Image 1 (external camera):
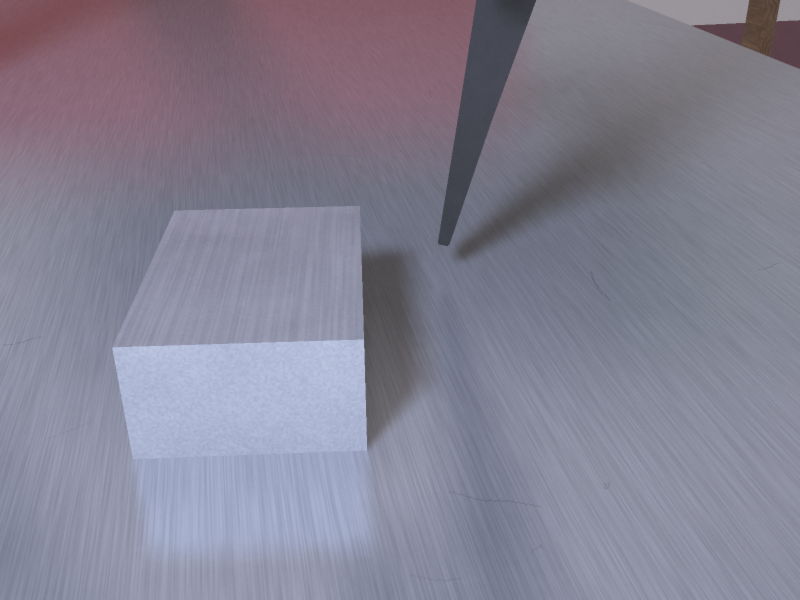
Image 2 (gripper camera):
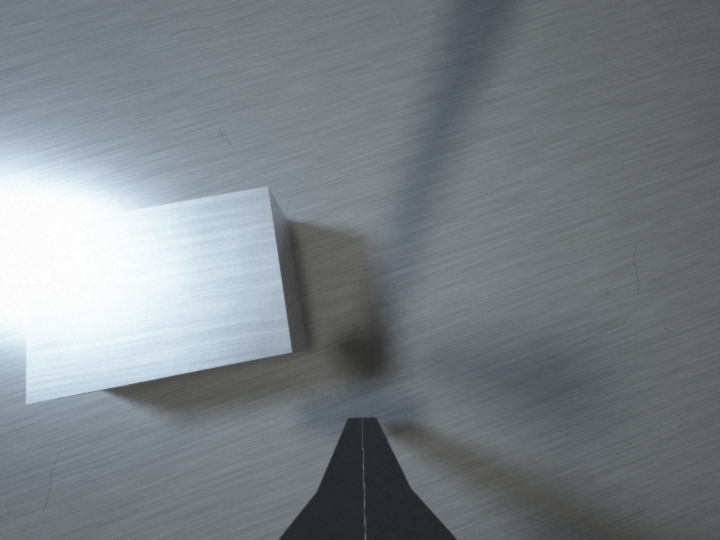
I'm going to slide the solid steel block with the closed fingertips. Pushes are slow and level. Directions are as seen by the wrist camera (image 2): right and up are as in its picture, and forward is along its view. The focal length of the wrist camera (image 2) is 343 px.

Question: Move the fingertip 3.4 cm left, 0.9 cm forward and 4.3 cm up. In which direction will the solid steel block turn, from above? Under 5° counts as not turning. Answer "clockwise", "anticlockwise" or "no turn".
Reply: anticlockwise
